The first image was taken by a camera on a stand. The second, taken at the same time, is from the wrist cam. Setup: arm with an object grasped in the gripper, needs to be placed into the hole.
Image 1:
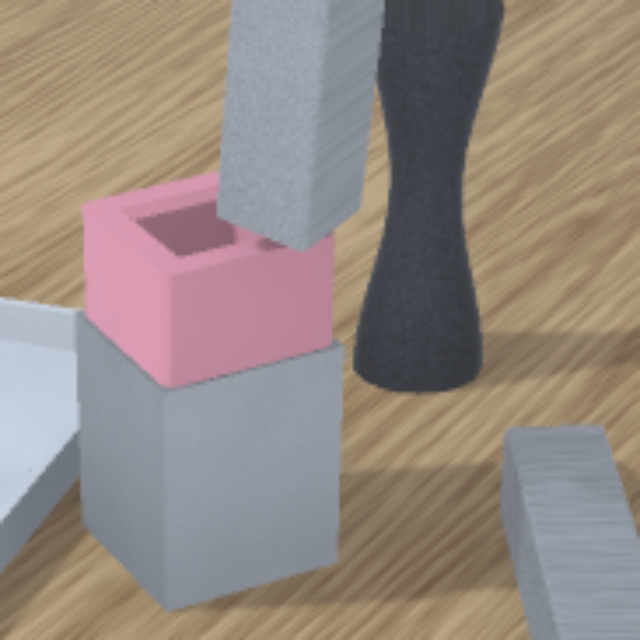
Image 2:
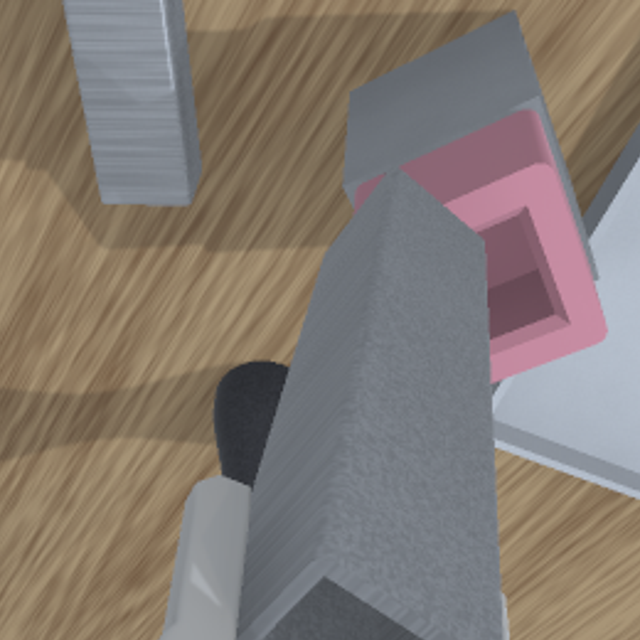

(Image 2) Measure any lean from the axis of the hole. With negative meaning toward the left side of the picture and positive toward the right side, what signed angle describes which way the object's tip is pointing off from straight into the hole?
+2.5°
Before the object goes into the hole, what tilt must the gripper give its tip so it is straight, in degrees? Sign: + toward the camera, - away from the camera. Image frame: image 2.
+7.5°
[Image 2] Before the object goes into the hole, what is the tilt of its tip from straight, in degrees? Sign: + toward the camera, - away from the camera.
-7.5°
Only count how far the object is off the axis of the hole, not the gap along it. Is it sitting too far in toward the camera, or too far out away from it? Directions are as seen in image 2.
Too far in toward the camera
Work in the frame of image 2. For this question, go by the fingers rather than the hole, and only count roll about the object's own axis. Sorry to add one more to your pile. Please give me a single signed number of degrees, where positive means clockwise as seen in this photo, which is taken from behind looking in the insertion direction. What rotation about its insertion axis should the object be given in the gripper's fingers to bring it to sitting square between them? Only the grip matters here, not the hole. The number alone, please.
-8.7
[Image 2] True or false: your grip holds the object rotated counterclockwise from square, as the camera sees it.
False
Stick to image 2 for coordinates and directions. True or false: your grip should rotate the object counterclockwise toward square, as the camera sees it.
True
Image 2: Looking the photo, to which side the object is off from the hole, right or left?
Left
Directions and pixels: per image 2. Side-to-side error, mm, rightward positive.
-13.1 mm
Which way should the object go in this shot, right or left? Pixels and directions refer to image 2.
It should go right.
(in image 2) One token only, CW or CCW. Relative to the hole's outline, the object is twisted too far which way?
CCW
